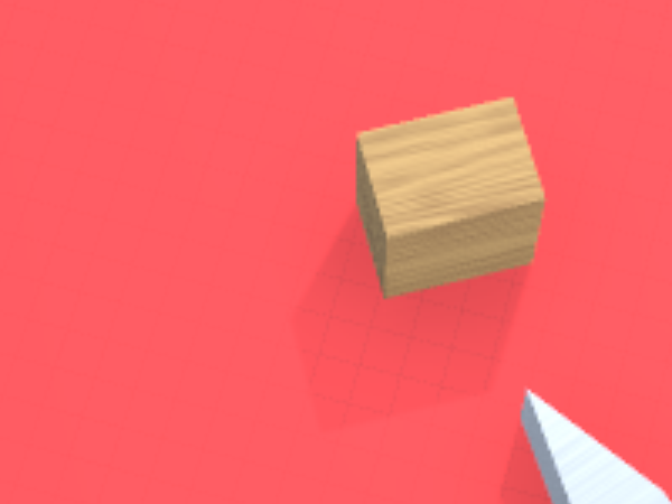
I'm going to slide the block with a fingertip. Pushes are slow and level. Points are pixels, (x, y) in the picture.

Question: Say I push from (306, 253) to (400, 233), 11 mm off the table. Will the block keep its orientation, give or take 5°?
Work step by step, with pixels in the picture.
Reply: In the picture, it goes mostly right.
The center of mass is at (447, 199). Projected to the push's height, it's at (445, 219).
The push's line passes through the center of mass.
Pushing right, through the center of mass, slides it with almost no turn.
Answer: Yes.
